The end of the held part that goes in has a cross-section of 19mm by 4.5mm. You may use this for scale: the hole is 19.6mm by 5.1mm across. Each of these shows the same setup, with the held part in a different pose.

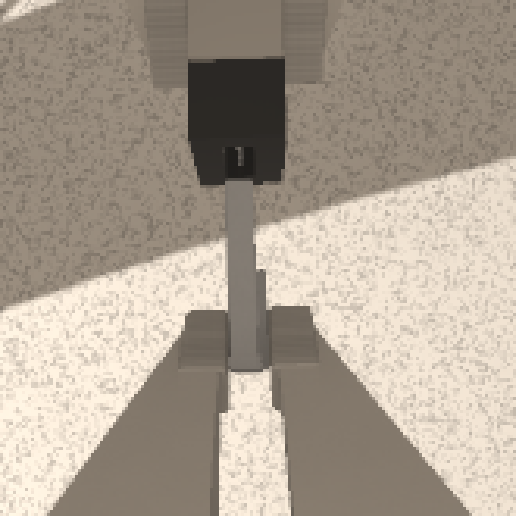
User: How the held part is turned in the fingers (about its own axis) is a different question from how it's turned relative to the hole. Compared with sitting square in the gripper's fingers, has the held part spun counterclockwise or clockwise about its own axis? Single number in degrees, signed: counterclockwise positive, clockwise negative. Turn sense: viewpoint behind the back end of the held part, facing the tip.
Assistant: 0
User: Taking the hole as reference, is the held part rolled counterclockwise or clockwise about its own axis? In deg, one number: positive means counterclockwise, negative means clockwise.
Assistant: 0
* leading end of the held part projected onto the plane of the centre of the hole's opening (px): (239, 163)

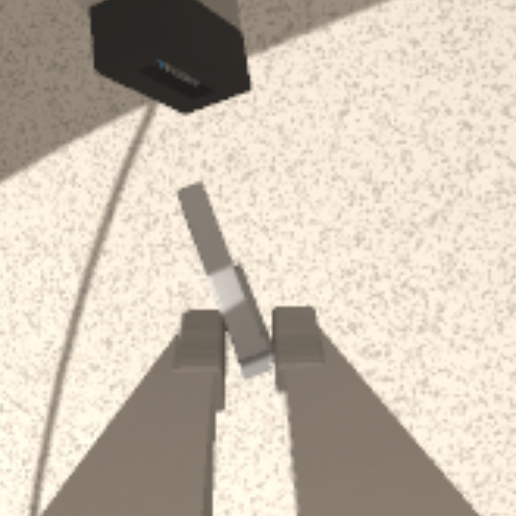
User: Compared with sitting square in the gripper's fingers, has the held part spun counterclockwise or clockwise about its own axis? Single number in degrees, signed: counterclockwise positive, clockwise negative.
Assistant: +1
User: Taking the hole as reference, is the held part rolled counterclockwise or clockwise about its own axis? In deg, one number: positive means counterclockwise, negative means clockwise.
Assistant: -27
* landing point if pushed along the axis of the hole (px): (175, 77)

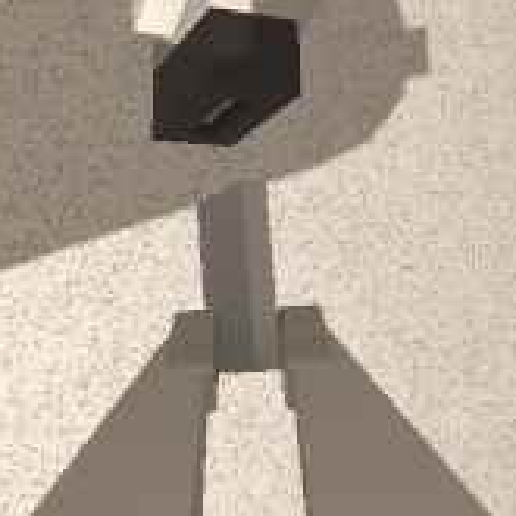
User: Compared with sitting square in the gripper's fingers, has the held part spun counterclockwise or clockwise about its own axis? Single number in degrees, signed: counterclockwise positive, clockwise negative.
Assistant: -26
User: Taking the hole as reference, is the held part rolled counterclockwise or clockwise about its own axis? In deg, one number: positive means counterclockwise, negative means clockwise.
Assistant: -3
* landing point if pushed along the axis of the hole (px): (227, 122)

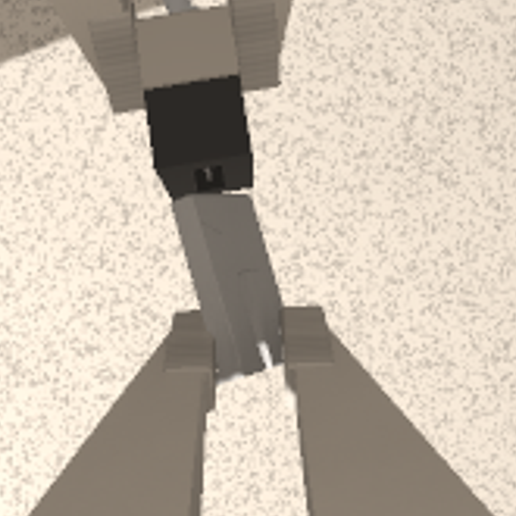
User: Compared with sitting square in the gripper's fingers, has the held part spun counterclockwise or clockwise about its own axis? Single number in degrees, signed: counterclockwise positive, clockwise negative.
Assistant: +31
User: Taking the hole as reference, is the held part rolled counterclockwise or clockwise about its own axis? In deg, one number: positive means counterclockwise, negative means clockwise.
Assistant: +31
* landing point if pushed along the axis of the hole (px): (208, 177)

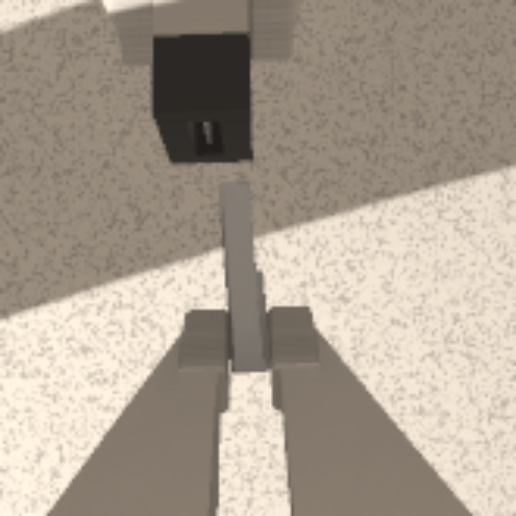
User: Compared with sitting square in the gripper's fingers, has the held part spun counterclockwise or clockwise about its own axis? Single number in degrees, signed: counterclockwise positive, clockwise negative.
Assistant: -3
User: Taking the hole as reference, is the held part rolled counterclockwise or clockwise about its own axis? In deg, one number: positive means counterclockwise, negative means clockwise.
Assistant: -3
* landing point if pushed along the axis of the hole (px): (232, 138)

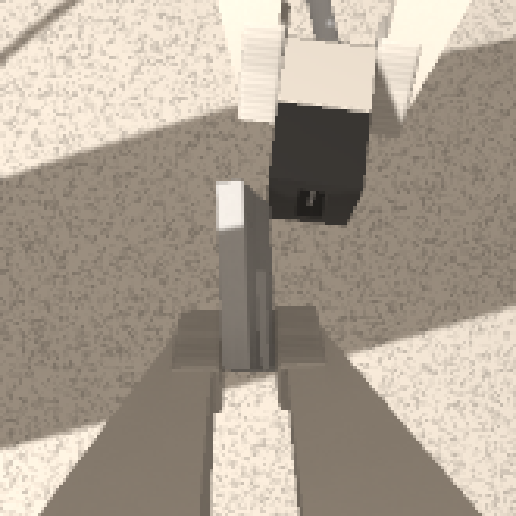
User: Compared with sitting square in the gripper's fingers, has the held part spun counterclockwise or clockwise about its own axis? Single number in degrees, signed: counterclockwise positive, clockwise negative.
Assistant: +13
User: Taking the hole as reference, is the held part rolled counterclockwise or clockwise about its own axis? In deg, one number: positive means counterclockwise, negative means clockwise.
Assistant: +13
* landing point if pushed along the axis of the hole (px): (244, 188)

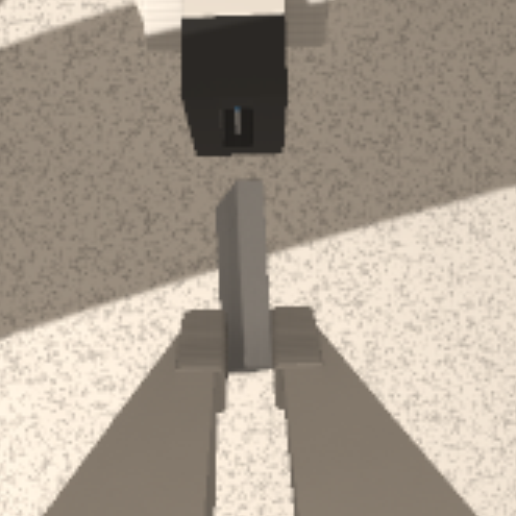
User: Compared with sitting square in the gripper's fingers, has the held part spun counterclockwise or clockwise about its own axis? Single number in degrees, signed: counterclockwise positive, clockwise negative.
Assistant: -13
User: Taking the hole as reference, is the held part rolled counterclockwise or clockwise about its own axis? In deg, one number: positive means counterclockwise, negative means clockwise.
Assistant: -13
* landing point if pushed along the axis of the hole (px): (236, 147)

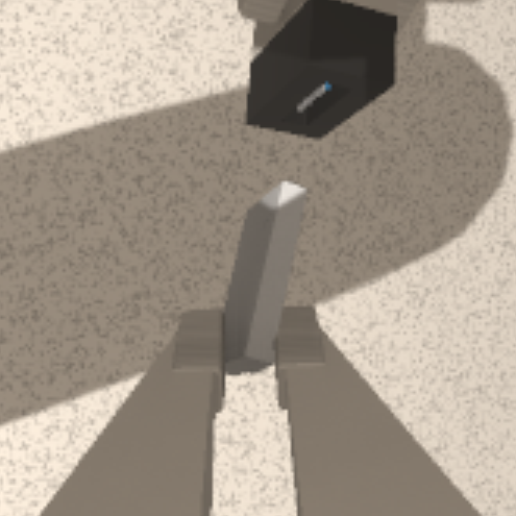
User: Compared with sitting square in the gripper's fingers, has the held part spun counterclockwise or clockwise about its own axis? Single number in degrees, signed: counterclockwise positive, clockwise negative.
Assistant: -20
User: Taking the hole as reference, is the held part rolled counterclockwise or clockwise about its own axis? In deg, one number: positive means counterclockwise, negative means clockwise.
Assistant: +1
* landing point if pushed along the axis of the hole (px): (282, 111)
